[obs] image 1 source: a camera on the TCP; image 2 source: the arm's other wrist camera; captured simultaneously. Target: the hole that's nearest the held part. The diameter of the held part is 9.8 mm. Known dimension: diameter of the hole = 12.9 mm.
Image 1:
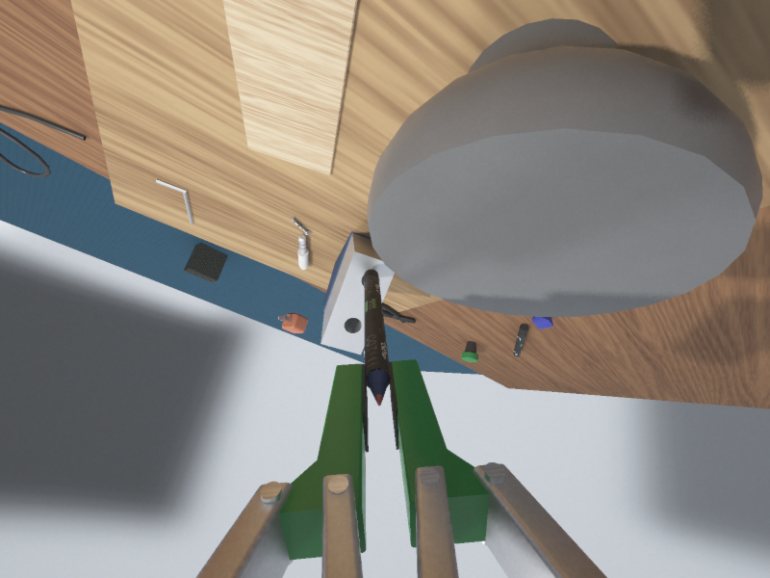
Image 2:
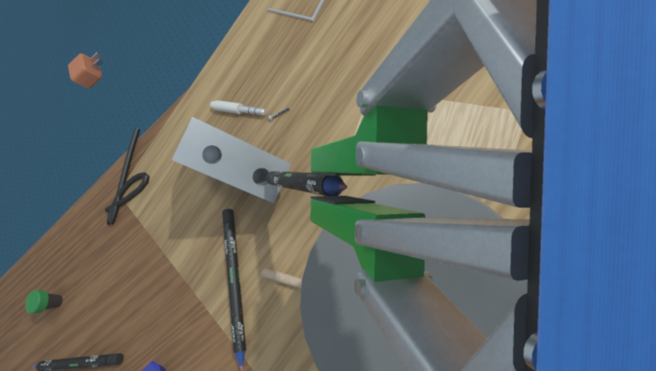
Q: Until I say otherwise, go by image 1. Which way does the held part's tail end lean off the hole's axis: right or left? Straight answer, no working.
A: left
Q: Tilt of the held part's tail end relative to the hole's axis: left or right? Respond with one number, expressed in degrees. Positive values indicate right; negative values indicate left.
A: -3
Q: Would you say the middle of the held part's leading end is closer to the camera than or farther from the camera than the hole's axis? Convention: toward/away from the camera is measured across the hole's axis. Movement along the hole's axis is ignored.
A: closer
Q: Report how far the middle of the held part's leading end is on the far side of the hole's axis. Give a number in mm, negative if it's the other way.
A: -6
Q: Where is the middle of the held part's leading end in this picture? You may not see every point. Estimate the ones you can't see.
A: (371, 275)
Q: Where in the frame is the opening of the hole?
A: (370, 280)
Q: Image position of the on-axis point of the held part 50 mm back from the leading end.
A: (373, 305)
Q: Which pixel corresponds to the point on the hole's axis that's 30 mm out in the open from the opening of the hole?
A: (374, 296)
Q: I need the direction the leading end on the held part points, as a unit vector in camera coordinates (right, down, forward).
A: [-0.07, -0.36, 0.93]
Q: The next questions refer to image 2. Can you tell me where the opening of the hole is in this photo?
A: (261, 176)
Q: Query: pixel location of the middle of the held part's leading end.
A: (272, 178)
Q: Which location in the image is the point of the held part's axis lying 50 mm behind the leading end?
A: (290, 180)
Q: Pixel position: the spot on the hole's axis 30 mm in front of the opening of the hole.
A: (270, 180)
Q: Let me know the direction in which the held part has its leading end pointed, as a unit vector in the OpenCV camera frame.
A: [-0.35, -0.04, 0.94]
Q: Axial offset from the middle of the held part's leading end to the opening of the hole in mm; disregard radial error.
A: 8 mm
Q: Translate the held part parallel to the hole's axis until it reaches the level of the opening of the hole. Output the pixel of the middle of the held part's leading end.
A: (270, 177)
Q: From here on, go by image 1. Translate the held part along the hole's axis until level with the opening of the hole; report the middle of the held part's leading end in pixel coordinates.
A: (370, 271)
